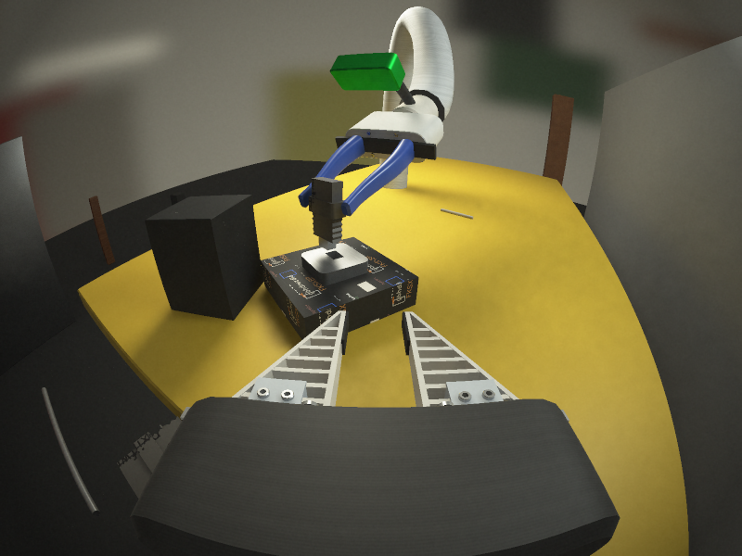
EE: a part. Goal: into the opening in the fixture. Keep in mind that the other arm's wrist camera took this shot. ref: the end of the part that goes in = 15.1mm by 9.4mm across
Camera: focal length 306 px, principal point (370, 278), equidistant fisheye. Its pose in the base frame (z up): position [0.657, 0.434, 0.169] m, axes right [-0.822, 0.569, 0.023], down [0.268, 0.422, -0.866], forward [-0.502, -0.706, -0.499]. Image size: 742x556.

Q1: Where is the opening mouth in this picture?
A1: (334, 254)
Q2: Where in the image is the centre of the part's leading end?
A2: (327, 247)
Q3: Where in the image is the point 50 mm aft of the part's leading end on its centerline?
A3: (326, 195)
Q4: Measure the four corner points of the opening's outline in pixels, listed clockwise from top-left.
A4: (325, 253), (335, 250), (344, 256), (333, 259)
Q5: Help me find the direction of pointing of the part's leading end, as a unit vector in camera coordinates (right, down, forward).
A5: [-0.04, 0.89, 0.46]
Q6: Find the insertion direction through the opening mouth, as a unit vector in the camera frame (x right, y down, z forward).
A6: [-0.02, 0.87, 0.50]
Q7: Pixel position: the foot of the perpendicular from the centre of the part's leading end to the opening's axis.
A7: (334, 247)
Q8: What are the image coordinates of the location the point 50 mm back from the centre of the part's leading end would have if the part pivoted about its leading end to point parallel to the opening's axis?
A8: (325, 195)
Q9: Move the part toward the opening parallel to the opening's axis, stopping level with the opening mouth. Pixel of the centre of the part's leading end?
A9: (327, 254)
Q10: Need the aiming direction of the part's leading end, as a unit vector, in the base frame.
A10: [0.04, 0.03, -1.00]
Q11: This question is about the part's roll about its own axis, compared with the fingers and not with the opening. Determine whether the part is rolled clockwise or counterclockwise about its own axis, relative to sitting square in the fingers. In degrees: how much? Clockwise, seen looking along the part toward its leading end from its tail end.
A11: Hard to tell from this view: probably between 30° clockwise and 1° clockwise. A closer look or another angle would help.
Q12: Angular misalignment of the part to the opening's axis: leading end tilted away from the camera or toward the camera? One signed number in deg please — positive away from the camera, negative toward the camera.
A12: -3
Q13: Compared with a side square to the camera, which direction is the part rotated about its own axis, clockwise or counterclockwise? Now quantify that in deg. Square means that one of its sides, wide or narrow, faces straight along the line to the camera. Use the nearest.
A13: Can't tell exactly from this view: somewhere between 27° counterclockwise and 57° counterclockwise. I'd look again from closer, or from another side.
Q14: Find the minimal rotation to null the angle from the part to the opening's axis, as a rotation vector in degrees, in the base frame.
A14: [-2, 2, 0]
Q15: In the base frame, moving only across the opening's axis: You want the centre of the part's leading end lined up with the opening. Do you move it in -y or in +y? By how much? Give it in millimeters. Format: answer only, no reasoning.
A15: +y, 3 mm
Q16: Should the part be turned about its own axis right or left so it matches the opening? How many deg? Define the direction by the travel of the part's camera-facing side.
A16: Hard to tell from this view: probably between 16° left and 14° right. I'd look again from closer, or from another side.
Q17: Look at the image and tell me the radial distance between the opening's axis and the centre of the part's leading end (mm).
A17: 6 mm
